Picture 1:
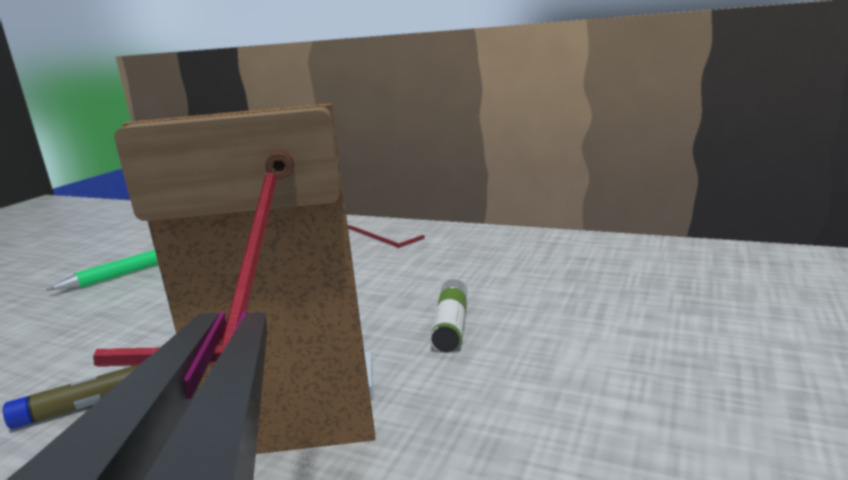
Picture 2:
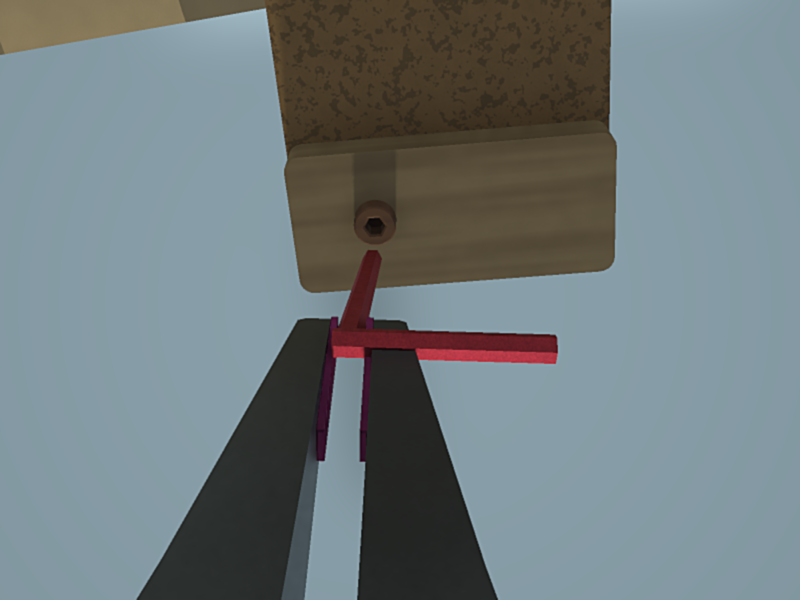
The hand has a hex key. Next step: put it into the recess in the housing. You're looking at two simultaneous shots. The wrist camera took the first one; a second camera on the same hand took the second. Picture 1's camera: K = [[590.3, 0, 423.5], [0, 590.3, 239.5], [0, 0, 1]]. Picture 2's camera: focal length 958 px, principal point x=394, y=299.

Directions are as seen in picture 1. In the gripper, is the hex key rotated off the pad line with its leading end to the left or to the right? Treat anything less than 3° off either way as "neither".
neither

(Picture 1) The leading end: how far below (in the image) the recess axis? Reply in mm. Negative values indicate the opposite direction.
0

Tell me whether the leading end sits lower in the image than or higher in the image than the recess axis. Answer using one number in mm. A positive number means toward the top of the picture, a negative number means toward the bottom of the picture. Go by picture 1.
0

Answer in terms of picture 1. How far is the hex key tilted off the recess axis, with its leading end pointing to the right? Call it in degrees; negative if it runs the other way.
-0.8

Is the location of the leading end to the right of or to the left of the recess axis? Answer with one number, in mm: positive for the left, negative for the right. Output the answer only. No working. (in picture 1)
0

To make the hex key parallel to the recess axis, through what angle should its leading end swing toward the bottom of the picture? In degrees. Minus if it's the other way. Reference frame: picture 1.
16.1

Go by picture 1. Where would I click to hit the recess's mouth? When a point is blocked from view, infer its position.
x=278, y=166

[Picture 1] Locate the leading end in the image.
x=270, y=177

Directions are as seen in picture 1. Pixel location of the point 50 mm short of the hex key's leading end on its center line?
x=247, y=270

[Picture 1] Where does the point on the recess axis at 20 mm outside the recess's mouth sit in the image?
x=269, y=179

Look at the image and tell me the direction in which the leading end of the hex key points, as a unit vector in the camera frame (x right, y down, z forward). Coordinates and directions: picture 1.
[-0.08, -0.59, 0.81]

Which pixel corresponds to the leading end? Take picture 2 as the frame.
x=372, y=257

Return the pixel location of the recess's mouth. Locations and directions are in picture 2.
x=374, y=226

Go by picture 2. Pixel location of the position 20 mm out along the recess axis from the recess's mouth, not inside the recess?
x=372, y=262

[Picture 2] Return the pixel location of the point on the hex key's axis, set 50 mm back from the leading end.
x=360, y=300

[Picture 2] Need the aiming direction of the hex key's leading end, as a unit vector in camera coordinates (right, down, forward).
[0.02, -0.19, 0.98]

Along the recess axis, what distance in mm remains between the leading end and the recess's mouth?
17 mm

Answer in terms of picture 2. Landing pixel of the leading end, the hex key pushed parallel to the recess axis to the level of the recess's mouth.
x=374, y=227

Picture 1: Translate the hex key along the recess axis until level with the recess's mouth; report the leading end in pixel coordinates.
x=279, y=166
